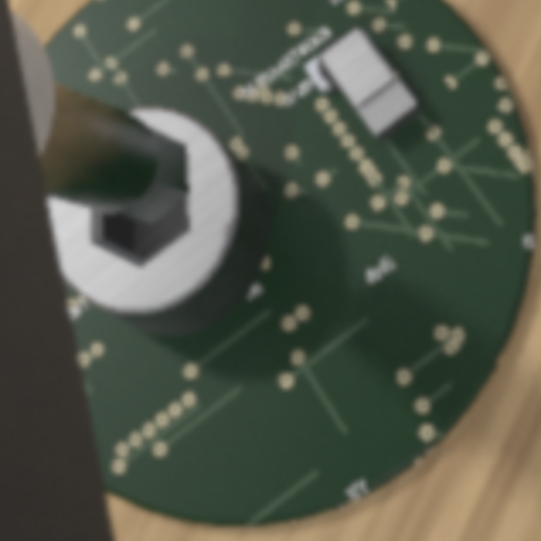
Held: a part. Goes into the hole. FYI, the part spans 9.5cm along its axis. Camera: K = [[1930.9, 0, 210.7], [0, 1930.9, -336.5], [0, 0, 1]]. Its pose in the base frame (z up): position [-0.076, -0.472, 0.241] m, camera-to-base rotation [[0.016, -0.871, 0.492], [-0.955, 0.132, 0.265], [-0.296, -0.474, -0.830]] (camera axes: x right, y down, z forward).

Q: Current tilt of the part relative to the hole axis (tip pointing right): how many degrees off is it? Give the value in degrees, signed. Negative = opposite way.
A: 3

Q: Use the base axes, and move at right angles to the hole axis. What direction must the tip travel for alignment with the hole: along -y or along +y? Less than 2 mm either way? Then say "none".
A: +y

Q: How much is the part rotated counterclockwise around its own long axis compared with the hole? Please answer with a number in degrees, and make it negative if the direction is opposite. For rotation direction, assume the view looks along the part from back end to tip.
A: -1

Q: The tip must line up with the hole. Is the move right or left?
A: left

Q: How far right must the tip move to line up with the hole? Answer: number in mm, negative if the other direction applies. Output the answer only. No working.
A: -5.0

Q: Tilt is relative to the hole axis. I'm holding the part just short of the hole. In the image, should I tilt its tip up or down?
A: Down

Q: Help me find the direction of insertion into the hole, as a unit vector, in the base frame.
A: [0.00, 0.00, -1.00]

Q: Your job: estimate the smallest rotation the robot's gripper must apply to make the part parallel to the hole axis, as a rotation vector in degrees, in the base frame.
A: [3, 7, 0]
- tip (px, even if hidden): (152, 174)
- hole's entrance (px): (139, 207)
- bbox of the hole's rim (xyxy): [98, 160, 180, 254]
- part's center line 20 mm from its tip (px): (67, 145)
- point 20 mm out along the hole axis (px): (68, 155)
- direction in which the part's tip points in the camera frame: [0.34, 0.36, 0.87]
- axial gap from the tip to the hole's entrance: 10.8 mm
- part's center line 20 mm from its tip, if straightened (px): (78, 116)
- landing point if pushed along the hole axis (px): (186, 201)
